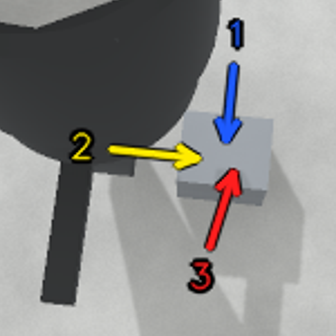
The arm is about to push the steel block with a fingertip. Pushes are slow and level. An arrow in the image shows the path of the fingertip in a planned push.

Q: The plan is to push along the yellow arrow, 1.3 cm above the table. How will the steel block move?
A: It slides along with almost no turn.
